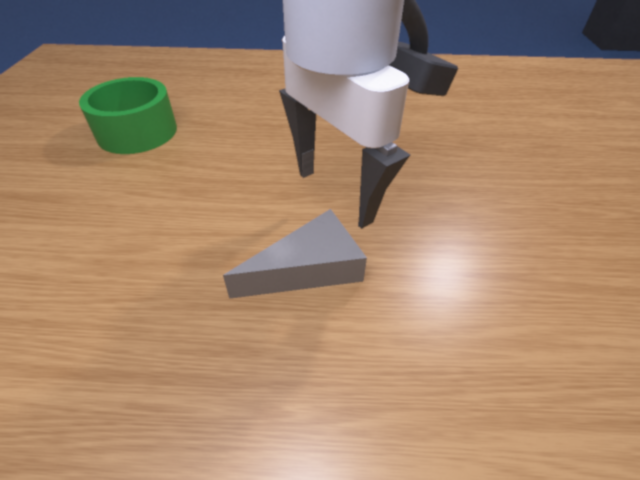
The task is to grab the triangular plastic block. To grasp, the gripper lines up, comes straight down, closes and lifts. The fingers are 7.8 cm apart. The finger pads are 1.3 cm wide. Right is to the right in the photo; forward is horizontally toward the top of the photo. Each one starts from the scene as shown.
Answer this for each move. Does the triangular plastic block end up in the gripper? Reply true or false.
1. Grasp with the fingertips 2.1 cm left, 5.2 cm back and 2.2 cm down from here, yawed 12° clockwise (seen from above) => true
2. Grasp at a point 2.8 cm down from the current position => false
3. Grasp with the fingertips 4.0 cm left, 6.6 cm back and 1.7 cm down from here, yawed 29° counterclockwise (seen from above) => true
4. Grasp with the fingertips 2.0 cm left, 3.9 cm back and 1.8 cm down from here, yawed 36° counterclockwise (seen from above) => false
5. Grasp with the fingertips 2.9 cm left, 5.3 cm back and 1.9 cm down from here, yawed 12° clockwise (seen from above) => true
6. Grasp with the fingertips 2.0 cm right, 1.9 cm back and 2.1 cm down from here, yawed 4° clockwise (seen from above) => false
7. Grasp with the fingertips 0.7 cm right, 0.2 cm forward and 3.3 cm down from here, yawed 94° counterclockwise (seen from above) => false
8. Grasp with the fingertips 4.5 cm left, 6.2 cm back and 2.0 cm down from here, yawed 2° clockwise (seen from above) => true
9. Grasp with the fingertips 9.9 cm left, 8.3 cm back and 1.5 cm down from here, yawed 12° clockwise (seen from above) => false
